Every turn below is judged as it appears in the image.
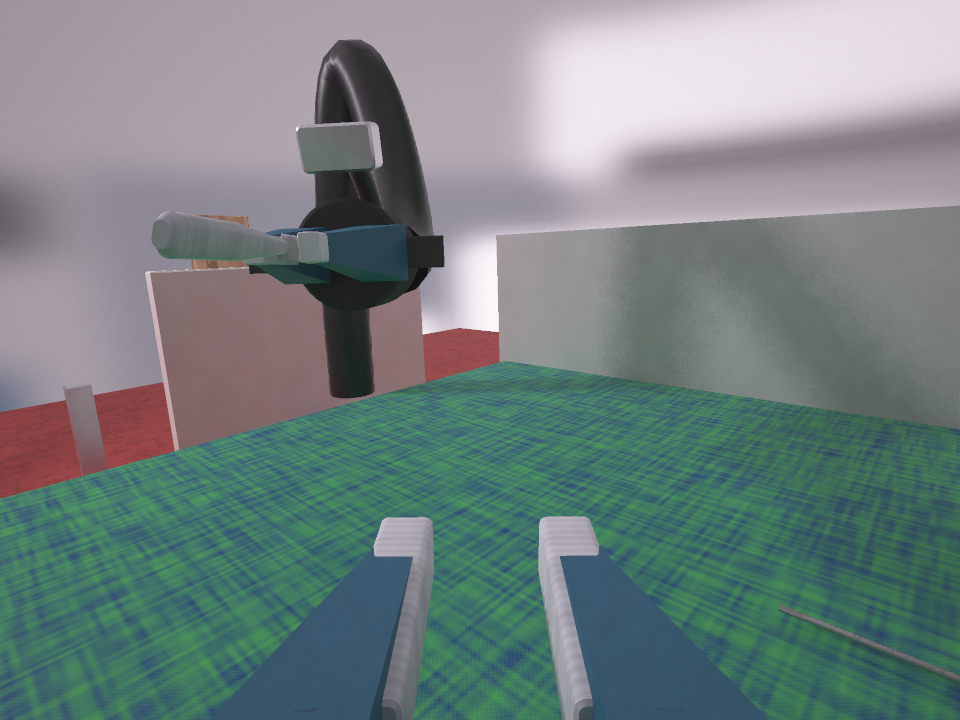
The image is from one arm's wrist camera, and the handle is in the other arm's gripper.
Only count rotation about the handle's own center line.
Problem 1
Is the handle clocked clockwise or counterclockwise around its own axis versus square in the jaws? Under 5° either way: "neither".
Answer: clockwise
